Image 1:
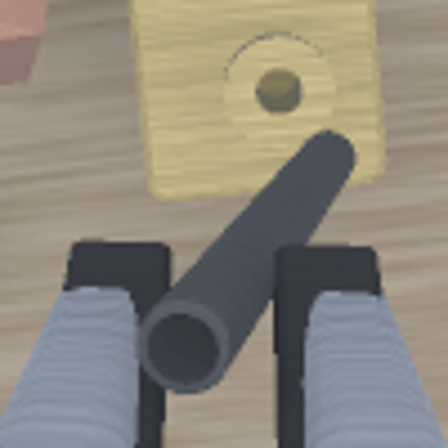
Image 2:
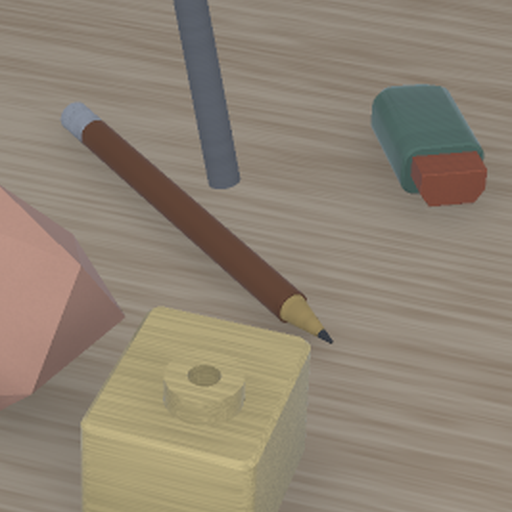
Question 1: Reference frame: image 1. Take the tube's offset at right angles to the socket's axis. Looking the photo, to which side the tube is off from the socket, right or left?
Right
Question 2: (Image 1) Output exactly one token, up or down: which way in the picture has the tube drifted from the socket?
down
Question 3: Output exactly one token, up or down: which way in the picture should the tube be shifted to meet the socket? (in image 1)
up
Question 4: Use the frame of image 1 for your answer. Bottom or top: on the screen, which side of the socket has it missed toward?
bottom
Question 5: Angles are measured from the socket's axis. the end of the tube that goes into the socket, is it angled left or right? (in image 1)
right
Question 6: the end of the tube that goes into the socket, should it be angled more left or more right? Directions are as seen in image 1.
left
